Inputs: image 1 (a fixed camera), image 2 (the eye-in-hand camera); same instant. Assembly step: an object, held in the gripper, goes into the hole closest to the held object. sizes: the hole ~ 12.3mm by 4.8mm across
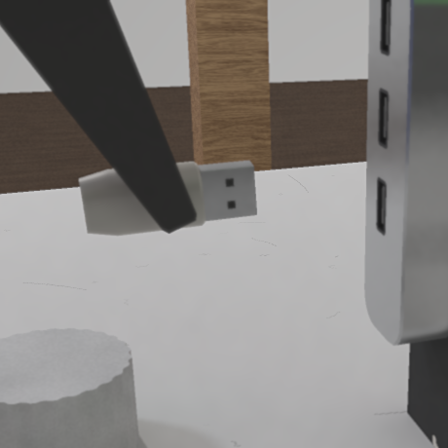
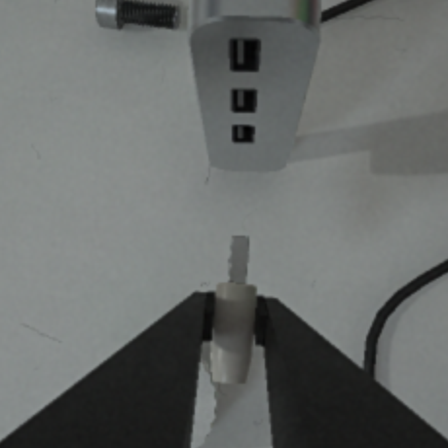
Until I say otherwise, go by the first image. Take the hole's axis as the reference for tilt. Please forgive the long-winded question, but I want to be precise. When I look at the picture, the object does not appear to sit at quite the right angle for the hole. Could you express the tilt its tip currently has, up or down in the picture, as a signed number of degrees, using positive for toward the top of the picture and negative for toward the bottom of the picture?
+2°
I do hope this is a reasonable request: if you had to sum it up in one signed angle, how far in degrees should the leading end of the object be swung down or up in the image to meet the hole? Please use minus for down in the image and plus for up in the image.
-2°
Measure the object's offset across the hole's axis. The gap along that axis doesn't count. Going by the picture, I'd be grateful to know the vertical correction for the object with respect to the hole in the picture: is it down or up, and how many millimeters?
Down, 7 mm
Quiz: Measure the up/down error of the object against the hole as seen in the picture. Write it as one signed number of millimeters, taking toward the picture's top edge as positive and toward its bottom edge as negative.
+7 mm
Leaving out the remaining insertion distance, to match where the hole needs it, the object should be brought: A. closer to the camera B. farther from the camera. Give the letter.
B
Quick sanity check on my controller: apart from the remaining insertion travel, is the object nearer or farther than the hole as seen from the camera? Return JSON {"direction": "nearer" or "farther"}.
{"direction": "nearer"}
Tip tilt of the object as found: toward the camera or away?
As found, the tip is tilted 3° toward the camera.
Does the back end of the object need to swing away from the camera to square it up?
No
